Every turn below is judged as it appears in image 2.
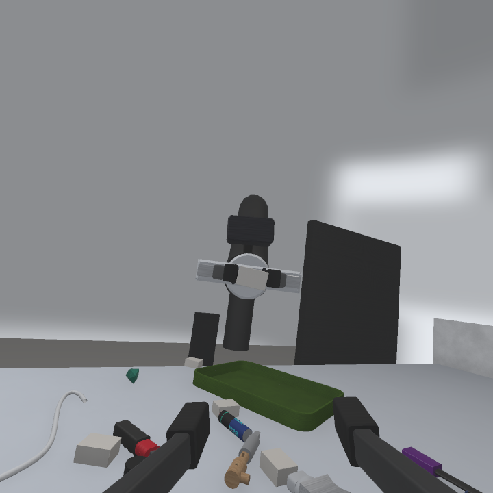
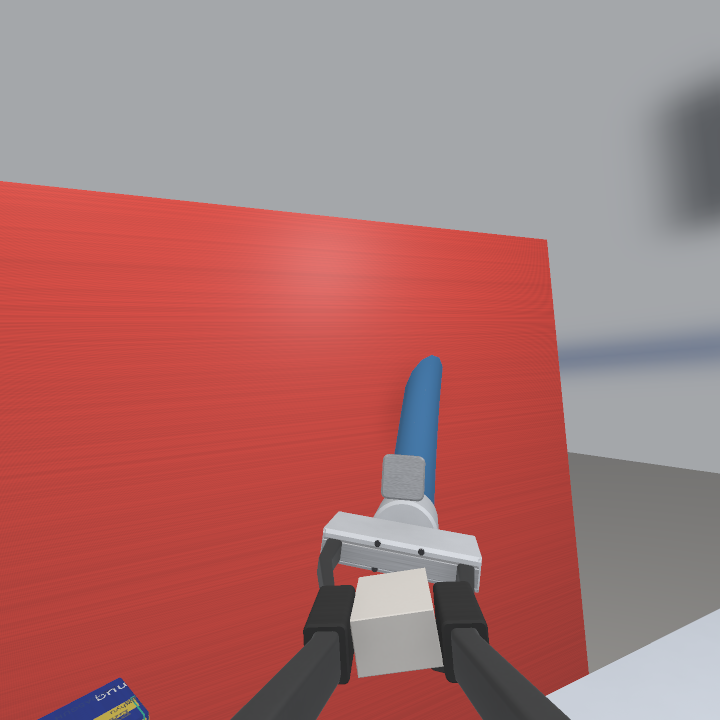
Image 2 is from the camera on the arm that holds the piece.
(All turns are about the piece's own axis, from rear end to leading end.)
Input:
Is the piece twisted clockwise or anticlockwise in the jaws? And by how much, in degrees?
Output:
Anticlockwise, 6°
